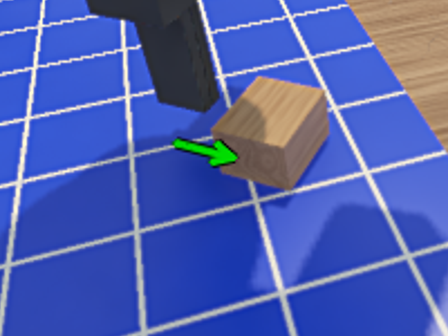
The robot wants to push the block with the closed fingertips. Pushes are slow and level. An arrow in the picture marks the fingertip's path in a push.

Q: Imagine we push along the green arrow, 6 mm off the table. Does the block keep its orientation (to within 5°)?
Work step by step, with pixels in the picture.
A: The push goes from (177, 143) to (232, 157).
In the picture, it goes mostly right.
The center of mass is at (273, 131). Projected to the push's height, it's at (274, 137).
The push's line passes below the center of mass.
Pushing right, below the center of mass, turns it counterclockwise.
Answer: No.
